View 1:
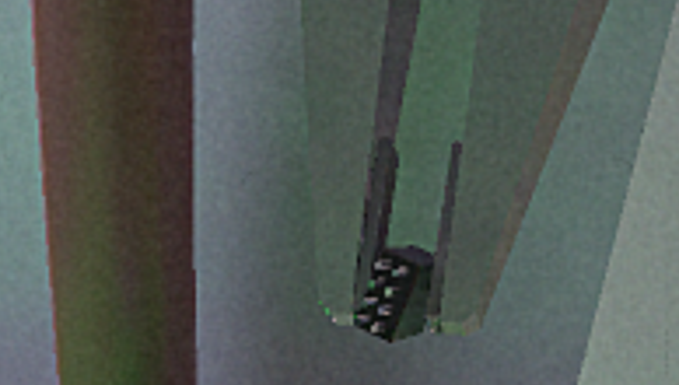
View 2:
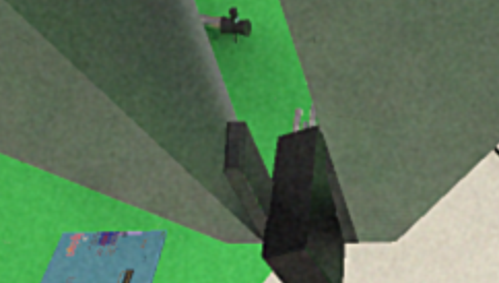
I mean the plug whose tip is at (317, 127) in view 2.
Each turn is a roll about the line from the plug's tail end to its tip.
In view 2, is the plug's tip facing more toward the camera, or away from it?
Away
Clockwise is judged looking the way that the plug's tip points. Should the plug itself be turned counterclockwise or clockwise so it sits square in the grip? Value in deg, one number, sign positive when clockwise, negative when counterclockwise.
+19
